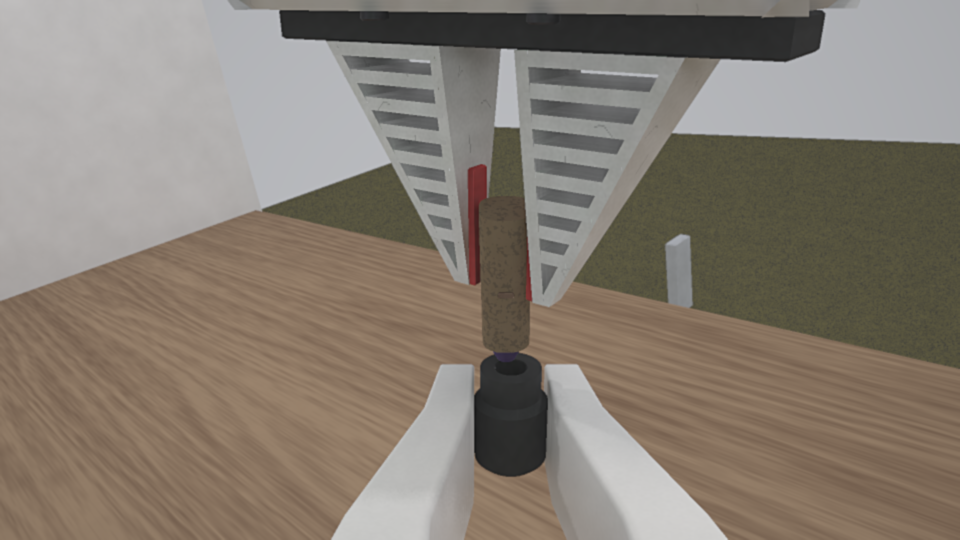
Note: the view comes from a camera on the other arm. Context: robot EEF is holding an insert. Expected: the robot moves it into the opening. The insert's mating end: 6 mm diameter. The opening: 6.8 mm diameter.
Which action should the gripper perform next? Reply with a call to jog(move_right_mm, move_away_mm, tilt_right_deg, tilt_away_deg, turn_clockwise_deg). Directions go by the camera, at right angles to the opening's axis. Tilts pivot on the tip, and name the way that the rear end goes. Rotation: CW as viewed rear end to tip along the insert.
jog(1.1, -3.1, 1, 6, 0)
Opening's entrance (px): [510, 367]
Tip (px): [506, 356]
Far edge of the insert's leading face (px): [506, 351]
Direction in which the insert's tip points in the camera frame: [0.02, 0.88, 0.47]
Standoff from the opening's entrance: 0.8 mm
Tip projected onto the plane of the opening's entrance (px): [506, 359]
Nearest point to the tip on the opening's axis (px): [510, 364]
